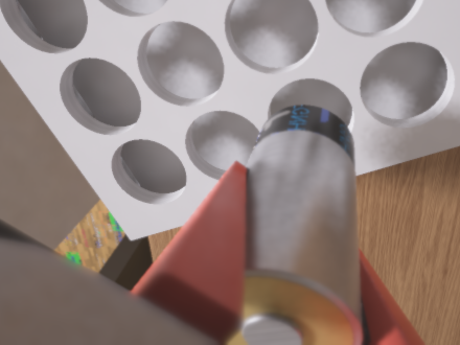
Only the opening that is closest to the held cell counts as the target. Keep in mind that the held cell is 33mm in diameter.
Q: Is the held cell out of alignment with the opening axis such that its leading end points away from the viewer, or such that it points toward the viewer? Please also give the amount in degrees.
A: toward, 4 degrees

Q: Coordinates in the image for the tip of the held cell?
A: x=306, y=146

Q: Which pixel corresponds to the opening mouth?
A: x=310, y=119

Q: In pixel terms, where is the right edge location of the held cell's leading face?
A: x=354, y=153

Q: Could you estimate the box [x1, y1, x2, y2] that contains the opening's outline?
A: [267, 78, 353, 156]

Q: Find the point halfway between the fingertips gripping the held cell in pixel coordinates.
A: x=293, y=209

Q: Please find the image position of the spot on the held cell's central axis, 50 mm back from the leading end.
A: x=282, y=278

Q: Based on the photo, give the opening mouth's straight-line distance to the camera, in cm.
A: 14.1 cm

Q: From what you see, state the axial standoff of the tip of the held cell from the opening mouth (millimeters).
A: 22 mm

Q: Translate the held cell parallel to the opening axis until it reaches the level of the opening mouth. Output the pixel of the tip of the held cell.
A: x=308, y=119
